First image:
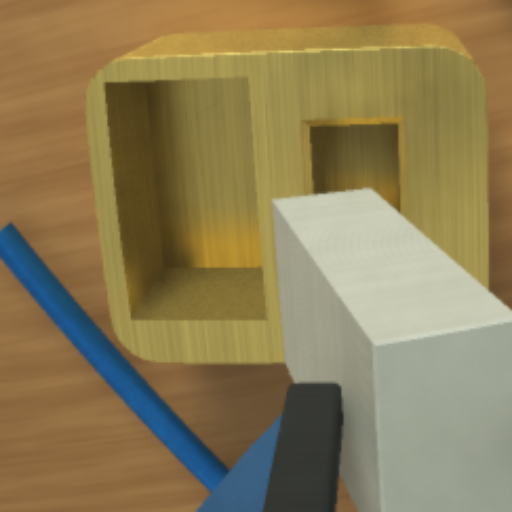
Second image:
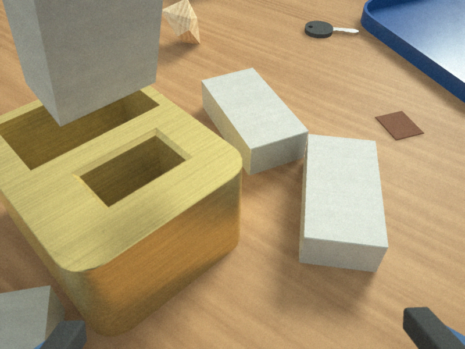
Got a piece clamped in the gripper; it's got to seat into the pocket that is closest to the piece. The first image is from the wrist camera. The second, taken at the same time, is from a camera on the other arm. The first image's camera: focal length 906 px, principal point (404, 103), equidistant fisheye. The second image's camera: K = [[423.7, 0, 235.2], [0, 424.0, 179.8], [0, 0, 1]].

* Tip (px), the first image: (326, 276)
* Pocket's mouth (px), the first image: (356, 200)
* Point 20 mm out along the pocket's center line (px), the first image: (353, 227)
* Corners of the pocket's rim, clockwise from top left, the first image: (308, 128), (397, 124), (402, 269), (317, 272)
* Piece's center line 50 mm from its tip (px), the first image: (405, 386)
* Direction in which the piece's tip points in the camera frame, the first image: [-0.32, -0.16, 0.93]
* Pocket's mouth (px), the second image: (132, 164)
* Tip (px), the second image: (93, 83)
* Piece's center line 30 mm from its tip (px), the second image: (86, 8)
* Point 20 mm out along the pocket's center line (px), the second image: (123, 125)
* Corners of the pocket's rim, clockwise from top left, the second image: (77, 173), (154, 131), (185, 156), (107, 203)
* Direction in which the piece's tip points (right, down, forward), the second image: [-0.22, 0.49, 0.84]
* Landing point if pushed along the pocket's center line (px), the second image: (115, 163)
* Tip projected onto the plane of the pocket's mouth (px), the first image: (336, 219)
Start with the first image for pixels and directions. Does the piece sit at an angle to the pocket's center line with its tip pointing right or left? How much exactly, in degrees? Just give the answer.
Left, 17°
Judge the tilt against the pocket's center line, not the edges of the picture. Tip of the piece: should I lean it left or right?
Right.
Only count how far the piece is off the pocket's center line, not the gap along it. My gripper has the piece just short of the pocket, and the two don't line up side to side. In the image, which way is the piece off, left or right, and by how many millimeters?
Left, 4.2 mm
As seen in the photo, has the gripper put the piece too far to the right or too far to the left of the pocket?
It has put it too far to the left.
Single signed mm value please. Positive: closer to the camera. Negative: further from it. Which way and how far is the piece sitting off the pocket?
-5.6
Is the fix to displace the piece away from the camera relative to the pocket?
No
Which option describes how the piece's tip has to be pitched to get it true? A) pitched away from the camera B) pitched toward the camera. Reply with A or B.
B
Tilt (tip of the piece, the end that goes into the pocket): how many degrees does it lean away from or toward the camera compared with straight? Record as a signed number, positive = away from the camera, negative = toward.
4°
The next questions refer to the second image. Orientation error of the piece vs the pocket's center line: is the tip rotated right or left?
Left
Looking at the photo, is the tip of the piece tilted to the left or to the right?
To the left.
